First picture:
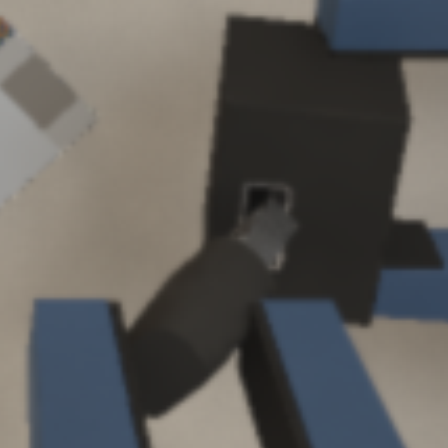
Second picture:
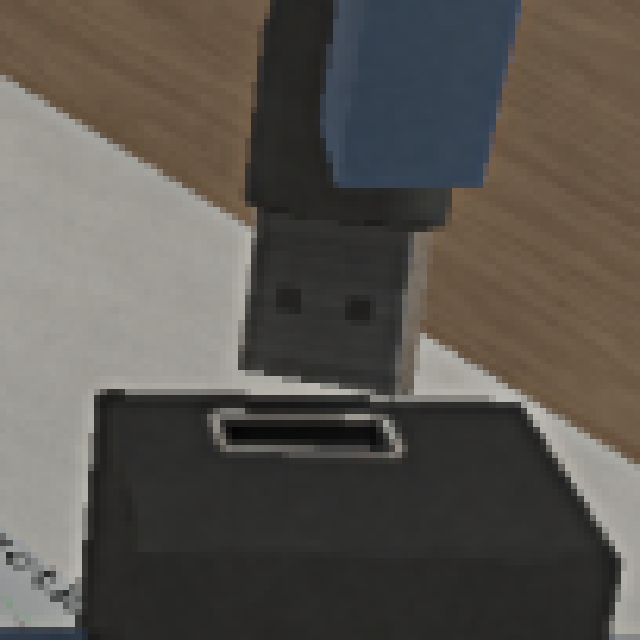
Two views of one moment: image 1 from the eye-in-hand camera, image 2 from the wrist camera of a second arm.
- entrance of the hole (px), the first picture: [262, 226]
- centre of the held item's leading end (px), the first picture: [255, 236]
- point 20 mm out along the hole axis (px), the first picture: [263, 335]
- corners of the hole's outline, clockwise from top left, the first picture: [248, 184], [287, 189], [276, 266], [238, 261]
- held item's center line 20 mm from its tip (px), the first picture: [194, 320]
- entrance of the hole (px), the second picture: [305, 434]
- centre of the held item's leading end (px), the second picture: [324, 382]
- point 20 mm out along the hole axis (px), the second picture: [337, 178]
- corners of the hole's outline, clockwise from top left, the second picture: [216, 416], [380, 420], [396, 452], [227, 448]
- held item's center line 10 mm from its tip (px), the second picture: [340, 244]
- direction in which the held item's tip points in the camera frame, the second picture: [-0.12, 0.99, -0.01]
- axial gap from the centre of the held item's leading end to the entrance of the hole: 4 mm
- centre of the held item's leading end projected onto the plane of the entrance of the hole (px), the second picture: [318, 427]
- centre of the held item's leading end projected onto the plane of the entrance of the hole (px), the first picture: [255, 217]
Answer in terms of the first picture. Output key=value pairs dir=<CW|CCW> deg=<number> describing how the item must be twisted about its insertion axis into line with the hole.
dir=CCW deg=33
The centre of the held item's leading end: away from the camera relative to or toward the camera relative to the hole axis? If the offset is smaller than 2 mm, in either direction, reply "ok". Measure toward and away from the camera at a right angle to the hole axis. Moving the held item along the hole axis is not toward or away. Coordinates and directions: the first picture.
ok
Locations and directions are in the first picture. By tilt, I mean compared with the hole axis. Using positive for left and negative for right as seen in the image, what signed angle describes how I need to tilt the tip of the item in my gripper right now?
19°
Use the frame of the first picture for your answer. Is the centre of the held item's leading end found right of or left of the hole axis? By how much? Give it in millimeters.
1 mm left
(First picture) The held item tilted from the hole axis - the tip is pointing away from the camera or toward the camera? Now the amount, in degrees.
8° away
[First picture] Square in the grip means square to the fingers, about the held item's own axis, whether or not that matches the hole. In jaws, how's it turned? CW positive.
+32°
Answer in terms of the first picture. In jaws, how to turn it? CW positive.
-32°
